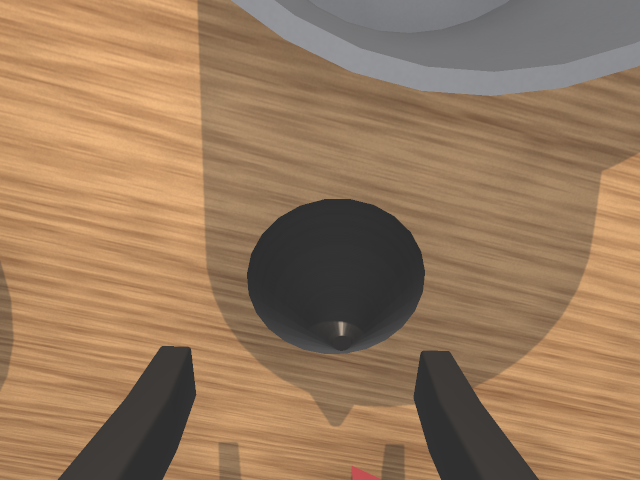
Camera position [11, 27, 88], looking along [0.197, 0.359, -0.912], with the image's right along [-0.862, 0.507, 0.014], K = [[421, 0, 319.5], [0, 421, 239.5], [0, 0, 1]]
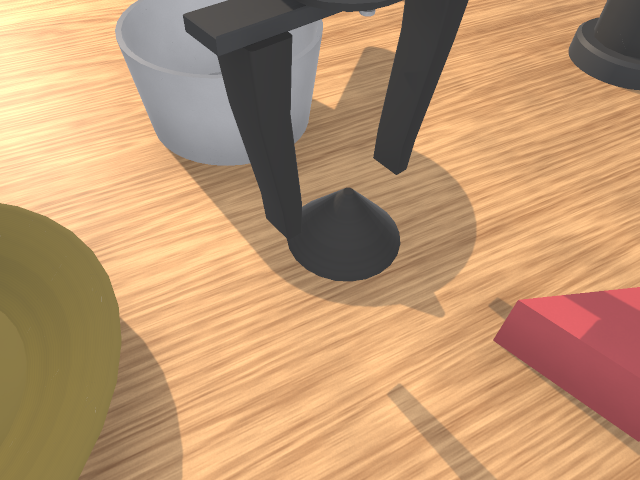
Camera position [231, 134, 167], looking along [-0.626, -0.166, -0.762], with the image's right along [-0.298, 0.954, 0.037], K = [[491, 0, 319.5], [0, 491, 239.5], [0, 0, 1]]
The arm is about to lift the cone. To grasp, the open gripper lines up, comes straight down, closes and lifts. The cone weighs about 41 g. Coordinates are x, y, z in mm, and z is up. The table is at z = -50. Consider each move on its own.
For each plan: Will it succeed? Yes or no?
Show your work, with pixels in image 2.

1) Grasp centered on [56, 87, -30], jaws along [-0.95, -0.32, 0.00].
Open fingertips: [318, 180] and [320, 266]
Their height above the table: 20 mm
Way in: clear.
The fingers overlap it by 11 mm from their tips.
They meet a corner or a slope.
That's too steep for friction to hold.
Answer: No

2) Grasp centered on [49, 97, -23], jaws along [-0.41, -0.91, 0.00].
Open fingertips: [299, 179] and [388, 237]
Their height above the table: 27 mm
Way in: clear.
The fingers overlap it by 9 mm from their tips.
They meet a corner or a slope.
That's too steep for friction to hold.
Answer: No
